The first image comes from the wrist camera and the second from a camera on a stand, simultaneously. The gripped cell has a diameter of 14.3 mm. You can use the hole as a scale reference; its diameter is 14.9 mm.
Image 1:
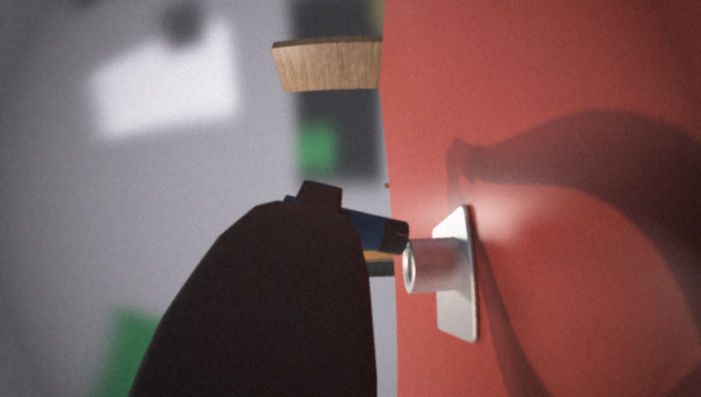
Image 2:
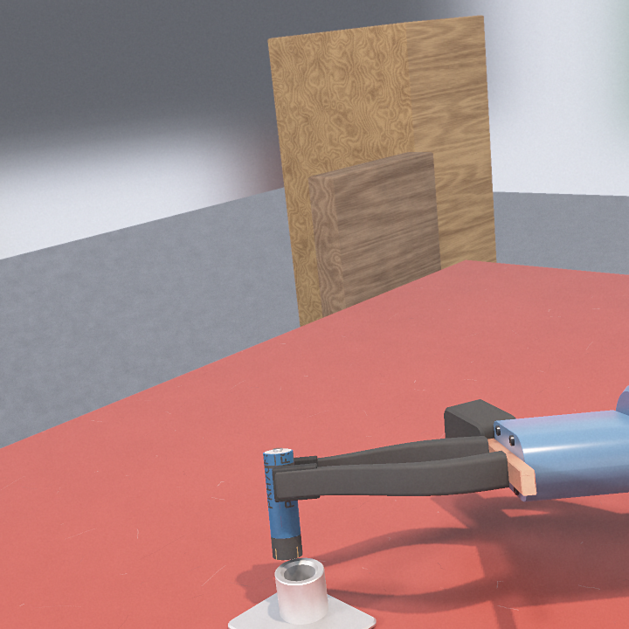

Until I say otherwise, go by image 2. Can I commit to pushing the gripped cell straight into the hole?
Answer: Not yet. Swing the gripped cell's back end 15° towards the camera, pivoting on its tip. Shift the gripped cell 4.5 mm right and 10.7 mm towards the camera. Then slide it straight in.
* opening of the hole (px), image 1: [407, 266]
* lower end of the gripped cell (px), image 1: [403, 238]
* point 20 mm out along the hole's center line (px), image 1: [359, 268]
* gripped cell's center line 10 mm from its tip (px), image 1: [380, 234]
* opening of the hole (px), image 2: [299, 570]
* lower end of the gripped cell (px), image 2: [287, 556]
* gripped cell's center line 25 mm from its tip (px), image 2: [282, 503]
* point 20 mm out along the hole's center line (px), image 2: [294, 532]
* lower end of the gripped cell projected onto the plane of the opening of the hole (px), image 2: [288, 559]
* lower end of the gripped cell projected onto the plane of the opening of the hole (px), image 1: [407, 238]
